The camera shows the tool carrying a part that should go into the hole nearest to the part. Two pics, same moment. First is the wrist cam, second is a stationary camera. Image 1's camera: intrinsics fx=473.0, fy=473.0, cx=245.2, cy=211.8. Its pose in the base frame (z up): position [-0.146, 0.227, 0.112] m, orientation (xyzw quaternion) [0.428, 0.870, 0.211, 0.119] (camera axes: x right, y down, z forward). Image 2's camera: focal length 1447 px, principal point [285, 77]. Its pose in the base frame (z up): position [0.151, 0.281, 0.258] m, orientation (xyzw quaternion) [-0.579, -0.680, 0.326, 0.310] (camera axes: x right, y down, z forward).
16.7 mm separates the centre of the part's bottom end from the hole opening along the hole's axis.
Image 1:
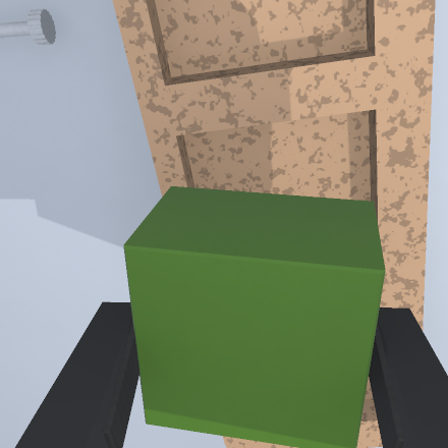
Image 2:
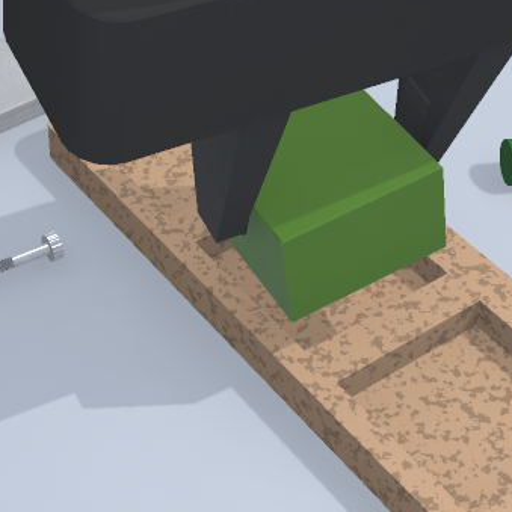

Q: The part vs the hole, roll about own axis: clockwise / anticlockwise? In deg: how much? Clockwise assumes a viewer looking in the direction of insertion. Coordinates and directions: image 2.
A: clockwise, 8°
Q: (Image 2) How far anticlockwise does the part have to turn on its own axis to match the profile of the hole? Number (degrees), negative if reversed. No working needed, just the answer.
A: 8
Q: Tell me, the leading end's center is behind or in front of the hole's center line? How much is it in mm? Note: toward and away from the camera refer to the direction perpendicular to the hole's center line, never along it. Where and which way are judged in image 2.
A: in front, 9 mm
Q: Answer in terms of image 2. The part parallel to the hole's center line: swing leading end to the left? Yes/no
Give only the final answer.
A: yes
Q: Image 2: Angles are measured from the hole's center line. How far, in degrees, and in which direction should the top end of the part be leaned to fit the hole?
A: 8° to the right
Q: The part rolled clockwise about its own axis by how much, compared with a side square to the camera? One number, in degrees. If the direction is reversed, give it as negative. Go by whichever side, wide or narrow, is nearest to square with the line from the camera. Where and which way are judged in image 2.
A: -26
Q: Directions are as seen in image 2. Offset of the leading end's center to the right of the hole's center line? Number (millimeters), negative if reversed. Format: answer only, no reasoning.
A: 1
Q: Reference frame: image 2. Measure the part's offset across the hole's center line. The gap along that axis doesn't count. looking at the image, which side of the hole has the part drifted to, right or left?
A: right
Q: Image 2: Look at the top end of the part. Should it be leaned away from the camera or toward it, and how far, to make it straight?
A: Away from the camera, 3 degrees
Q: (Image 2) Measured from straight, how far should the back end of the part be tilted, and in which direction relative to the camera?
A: 3°, away from the camera
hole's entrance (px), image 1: [284, 211]
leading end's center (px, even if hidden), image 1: [266, 277]
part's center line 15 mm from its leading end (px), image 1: [256, 321]
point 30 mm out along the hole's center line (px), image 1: [292, 286]
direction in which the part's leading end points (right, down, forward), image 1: [0.17, -0.43, 0.89]
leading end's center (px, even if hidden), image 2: [325, 231]
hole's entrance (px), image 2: [320, 257]
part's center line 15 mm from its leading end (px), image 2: [319, 185]
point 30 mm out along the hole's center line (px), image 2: [327, 163]
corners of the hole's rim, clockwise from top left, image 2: [194, 242], [333, 175], [447, 273], [305, 351]
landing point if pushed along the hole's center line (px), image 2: [320, 283]
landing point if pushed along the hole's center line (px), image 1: [266, 238]
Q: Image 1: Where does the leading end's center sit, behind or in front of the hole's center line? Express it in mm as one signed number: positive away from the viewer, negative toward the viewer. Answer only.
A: 7
